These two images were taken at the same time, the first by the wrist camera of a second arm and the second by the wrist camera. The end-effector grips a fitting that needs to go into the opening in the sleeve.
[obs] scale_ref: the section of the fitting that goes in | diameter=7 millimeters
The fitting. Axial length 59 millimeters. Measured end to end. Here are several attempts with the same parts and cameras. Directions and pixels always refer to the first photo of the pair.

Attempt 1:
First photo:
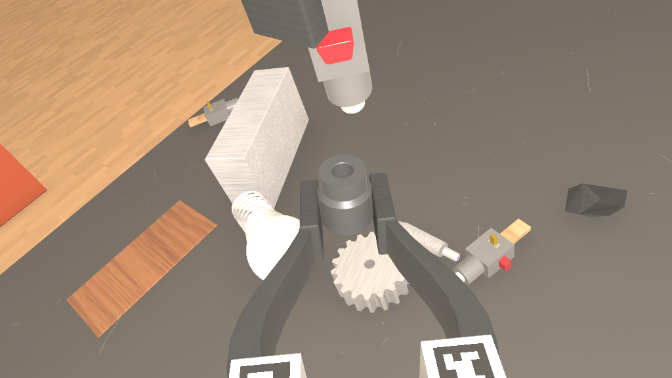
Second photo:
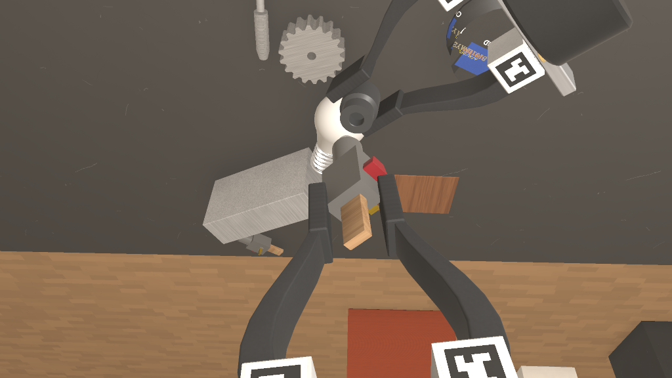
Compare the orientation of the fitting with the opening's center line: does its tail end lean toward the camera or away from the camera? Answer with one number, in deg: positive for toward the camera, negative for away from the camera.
10
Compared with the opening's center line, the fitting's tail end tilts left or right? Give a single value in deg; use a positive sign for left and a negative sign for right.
7
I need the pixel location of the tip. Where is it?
(352, 104)
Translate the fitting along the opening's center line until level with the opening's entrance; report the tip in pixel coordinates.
(358, 176)

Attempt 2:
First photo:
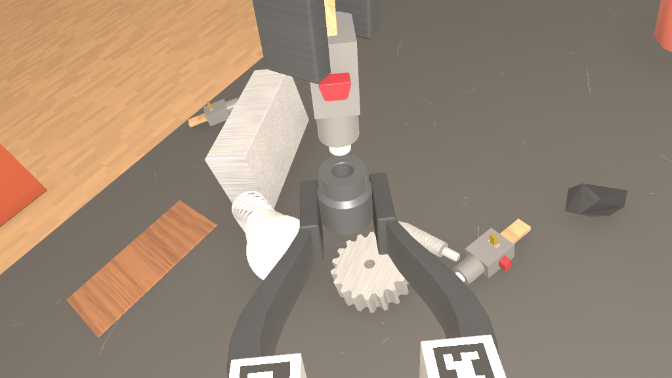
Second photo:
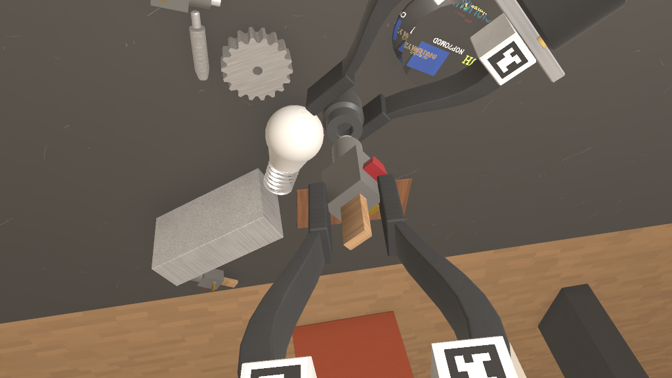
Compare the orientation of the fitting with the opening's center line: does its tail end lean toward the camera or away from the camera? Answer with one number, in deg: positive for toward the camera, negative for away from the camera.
0
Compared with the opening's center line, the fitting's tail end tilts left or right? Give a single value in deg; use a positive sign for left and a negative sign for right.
-1
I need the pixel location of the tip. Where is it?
(340, 148)
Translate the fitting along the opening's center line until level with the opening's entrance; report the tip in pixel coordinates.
(342, 170)

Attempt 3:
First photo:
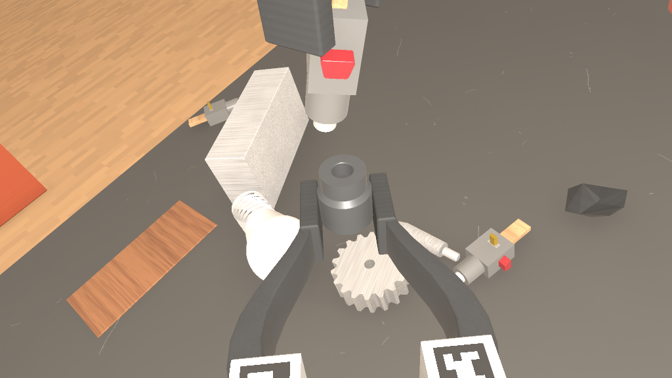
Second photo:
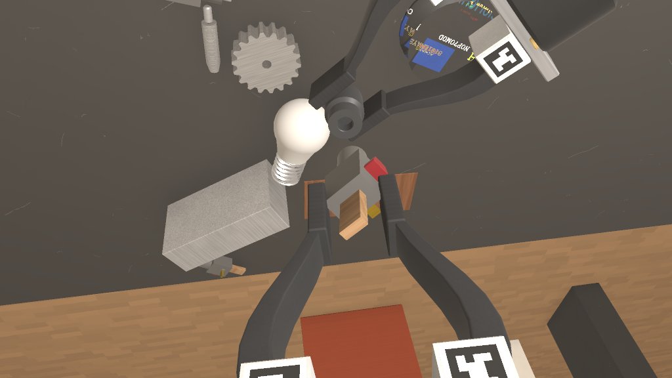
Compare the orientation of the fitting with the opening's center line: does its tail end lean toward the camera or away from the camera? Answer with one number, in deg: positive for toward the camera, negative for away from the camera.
6
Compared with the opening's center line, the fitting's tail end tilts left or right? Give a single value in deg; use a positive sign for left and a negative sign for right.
-10
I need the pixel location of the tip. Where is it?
(324, 124)
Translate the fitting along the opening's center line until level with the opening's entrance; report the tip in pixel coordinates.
(330, 170)
